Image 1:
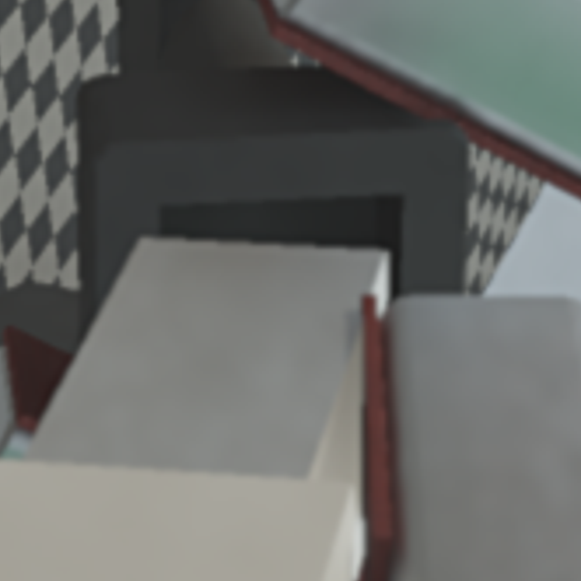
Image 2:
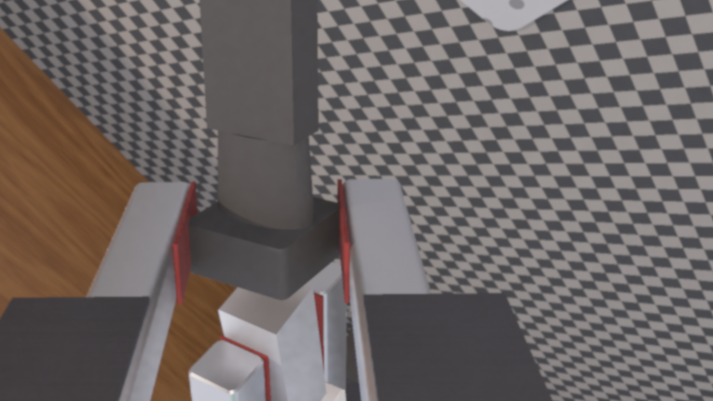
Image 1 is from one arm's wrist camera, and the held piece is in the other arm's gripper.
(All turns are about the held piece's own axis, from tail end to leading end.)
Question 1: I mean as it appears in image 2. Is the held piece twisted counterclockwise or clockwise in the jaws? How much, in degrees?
Clockwise, 31 degrees
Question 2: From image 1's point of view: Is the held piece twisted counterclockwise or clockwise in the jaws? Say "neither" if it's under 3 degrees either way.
Counterclockwise
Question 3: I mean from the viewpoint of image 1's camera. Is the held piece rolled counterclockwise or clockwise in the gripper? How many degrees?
Counterclockwise, 31 degrees
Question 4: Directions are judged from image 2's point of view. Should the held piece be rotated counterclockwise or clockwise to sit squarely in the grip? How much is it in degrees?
Counterclockwise, 31 degrees
